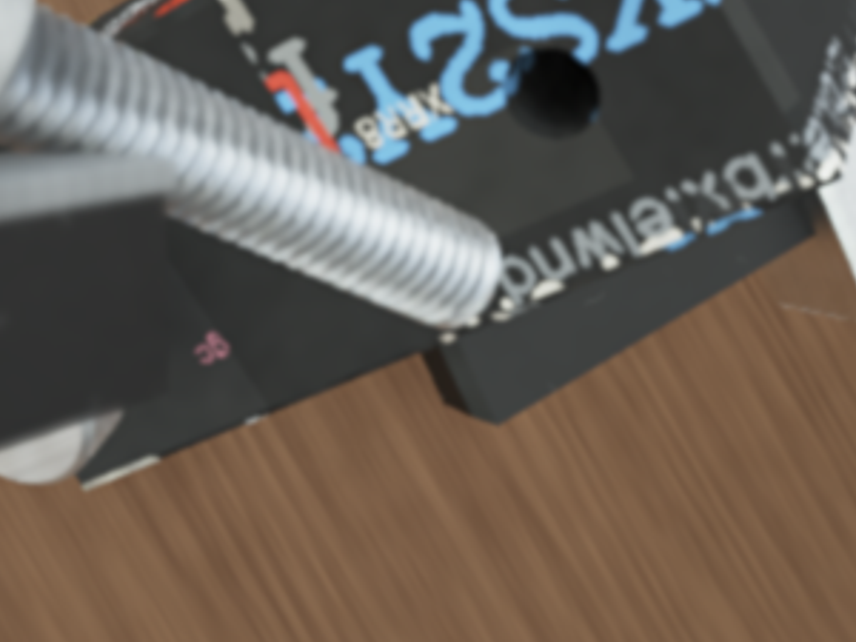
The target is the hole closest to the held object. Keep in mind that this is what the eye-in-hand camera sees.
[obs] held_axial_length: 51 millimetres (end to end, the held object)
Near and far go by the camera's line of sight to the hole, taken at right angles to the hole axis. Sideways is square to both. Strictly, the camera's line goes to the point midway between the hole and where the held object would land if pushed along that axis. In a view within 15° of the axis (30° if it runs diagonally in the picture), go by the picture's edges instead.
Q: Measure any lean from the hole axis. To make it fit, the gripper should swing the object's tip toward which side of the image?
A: Left

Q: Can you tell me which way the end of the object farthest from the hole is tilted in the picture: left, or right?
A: Left

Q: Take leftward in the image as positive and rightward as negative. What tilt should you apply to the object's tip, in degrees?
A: 42.2°

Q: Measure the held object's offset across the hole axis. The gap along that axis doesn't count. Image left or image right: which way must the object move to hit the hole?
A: Image left

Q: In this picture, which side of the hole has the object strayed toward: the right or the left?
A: It has strayed toward the right.

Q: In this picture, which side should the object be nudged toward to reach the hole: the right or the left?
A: It should be nudged toward the left.

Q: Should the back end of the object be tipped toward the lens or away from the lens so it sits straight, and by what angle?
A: Away from the lens, 28.4°

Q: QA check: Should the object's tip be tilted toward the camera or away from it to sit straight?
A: The tip should be tilted 28.4° toward the camera.

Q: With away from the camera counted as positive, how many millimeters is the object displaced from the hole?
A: 1.2 mm

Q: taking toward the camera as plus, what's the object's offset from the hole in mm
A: -1.2 mm
